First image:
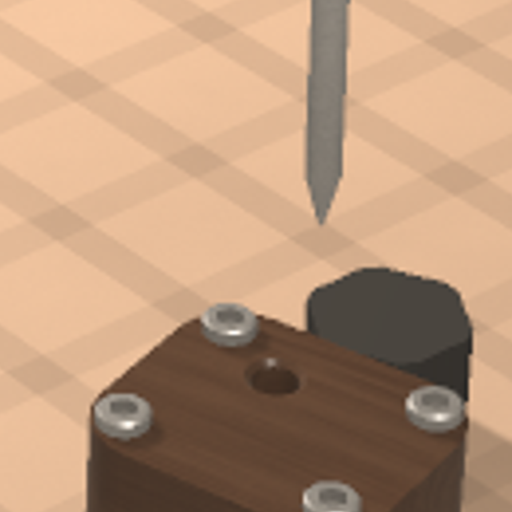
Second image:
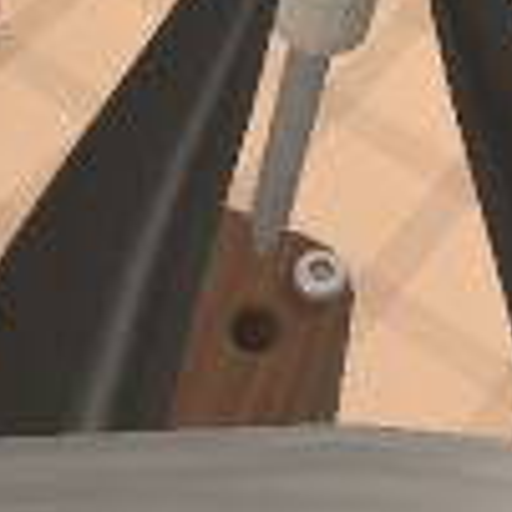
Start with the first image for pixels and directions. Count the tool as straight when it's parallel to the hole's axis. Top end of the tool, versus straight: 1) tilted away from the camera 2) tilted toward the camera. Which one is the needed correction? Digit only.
2
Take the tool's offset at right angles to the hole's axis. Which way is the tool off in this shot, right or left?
It's off to the right.
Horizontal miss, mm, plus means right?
4 mm
